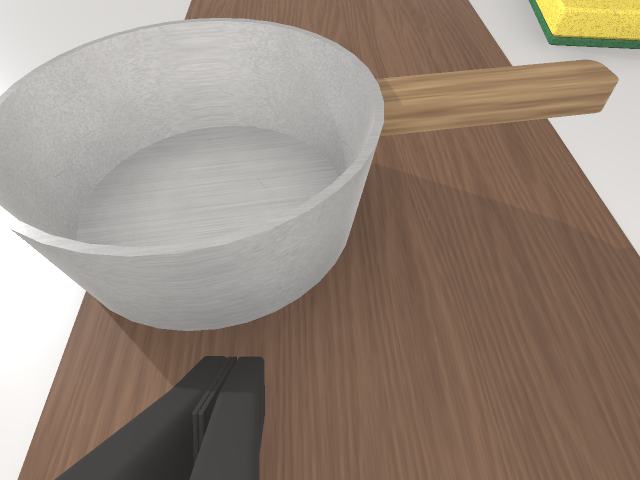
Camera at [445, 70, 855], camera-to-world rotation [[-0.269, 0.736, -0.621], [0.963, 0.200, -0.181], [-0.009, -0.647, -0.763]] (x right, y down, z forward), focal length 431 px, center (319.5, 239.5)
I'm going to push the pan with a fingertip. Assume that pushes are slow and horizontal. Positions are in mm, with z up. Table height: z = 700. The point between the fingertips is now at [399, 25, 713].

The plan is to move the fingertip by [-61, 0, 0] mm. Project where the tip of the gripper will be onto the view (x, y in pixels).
[291, 250]

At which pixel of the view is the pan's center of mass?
[220, 174]

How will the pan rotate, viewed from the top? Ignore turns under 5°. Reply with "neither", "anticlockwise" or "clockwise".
anticlockwise
